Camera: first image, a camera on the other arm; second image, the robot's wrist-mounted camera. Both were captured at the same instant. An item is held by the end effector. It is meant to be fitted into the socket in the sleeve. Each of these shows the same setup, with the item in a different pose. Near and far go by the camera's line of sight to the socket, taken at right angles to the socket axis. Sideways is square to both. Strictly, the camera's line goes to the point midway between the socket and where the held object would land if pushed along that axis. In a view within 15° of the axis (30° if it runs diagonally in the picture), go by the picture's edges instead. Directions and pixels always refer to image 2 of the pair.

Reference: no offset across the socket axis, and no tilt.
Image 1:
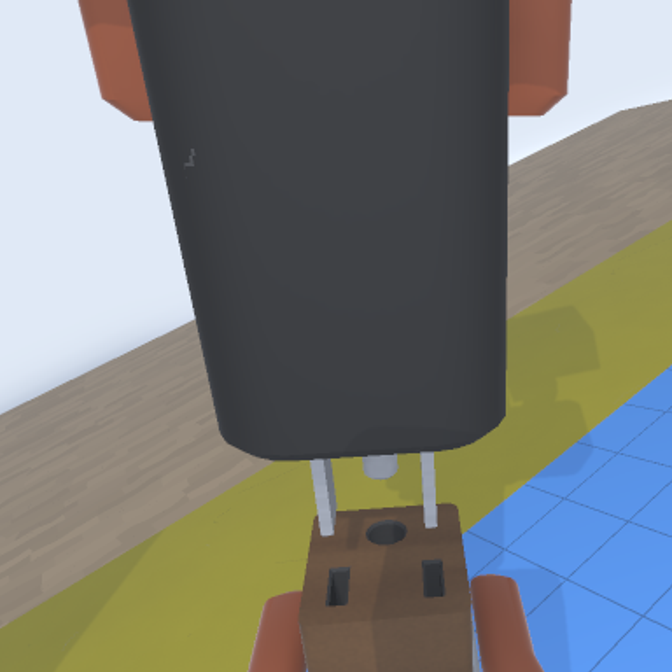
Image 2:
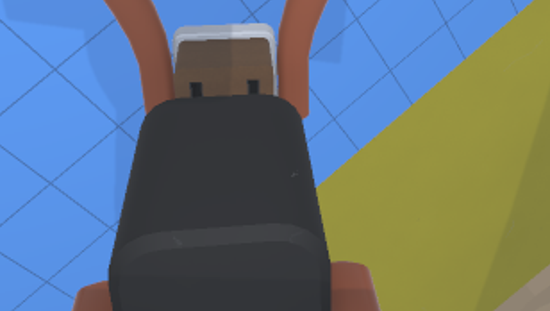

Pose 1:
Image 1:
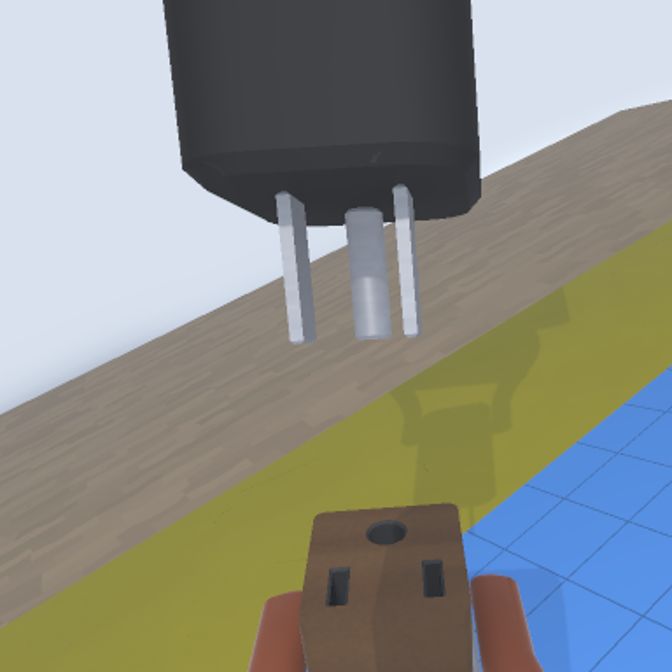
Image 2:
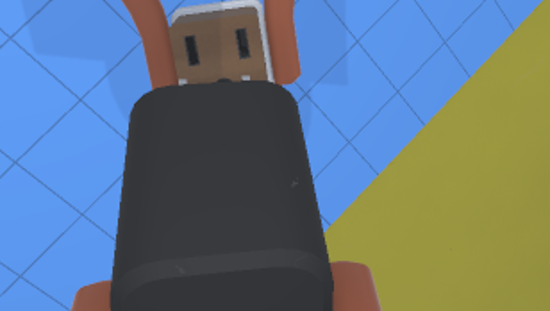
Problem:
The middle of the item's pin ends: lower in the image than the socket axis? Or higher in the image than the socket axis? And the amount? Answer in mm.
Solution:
2.9 mm lower
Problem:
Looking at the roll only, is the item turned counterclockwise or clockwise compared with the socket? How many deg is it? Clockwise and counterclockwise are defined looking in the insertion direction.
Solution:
6 deg clockwise
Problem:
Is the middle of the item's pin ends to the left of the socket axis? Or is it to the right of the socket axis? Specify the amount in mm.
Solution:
0.5 mm right

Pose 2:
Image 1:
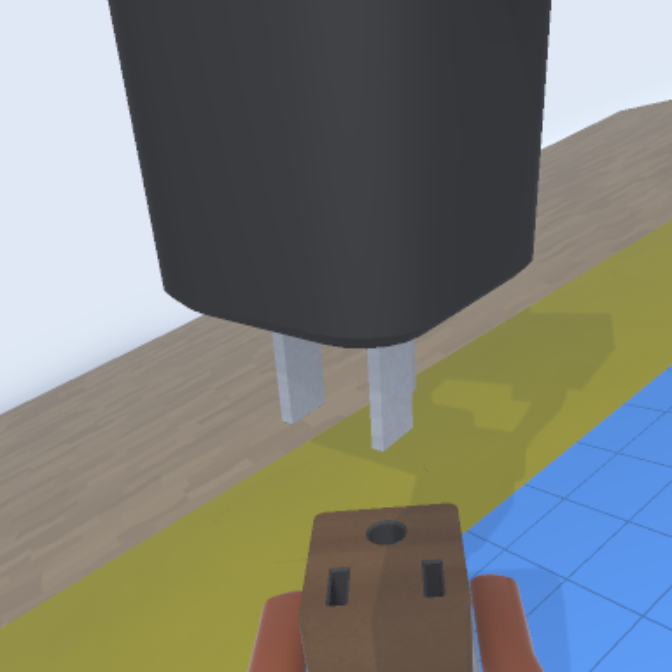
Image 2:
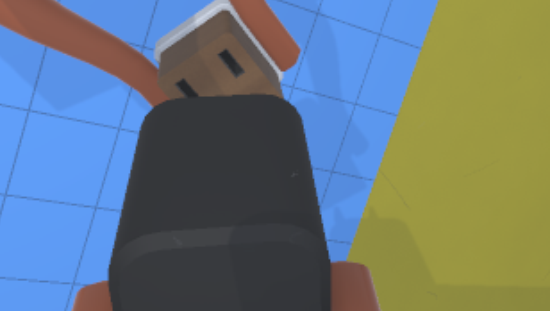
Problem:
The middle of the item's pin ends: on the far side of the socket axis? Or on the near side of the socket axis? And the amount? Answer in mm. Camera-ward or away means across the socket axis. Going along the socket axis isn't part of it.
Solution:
0.1 mm to the near side
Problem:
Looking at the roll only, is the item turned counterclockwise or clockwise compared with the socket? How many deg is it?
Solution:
33 deg clockwise
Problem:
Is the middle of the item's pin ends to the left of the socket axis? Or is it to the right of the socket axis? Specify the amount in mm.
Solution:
0.0 mm

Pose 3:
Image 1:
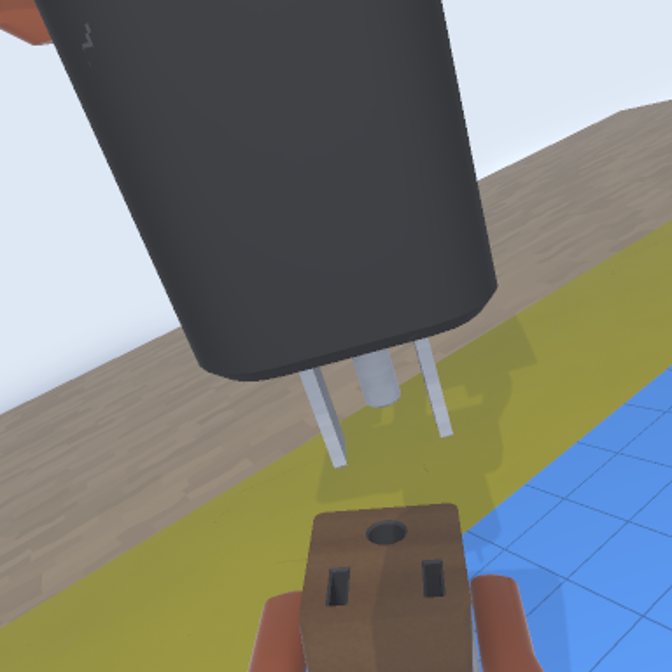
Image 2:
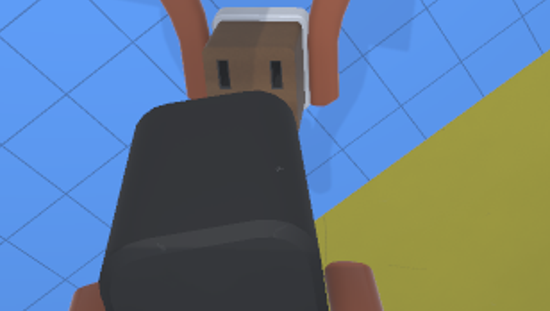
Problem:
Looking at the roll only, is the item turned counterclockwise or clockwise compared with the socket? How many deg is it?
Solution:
5 deg counterclockwise
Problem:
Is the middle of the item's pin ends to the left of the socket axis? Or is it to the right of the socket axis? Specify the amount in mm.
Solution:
1.8 mm left

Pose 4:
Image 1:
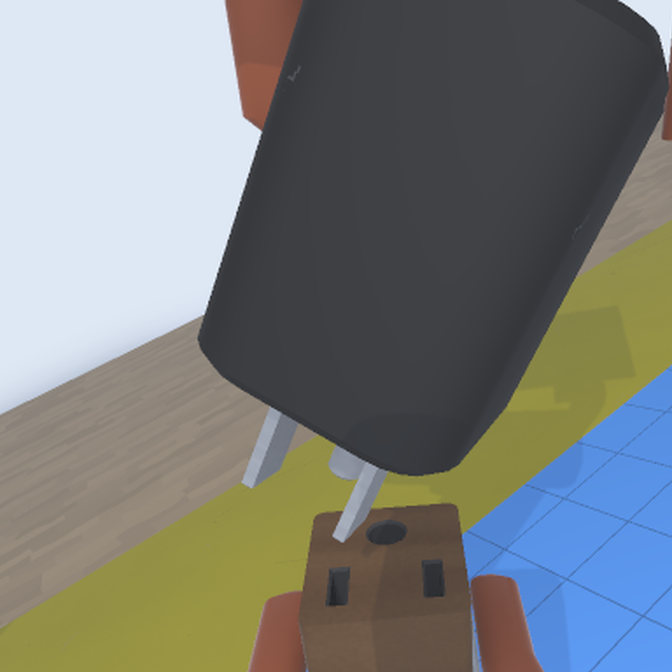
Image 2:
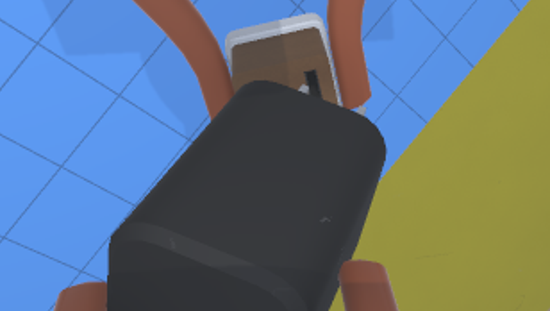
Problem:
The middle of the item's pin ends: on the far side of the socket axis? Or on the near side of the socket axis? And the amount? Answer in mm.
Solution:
1.4 mm to the near side
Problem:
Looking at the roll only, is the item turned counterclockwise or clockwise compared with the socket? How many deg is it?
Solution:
24 deg clockwise
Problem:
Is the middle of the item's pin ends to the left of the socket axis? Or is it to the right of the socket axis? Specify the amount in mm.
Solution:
7.1 mm right
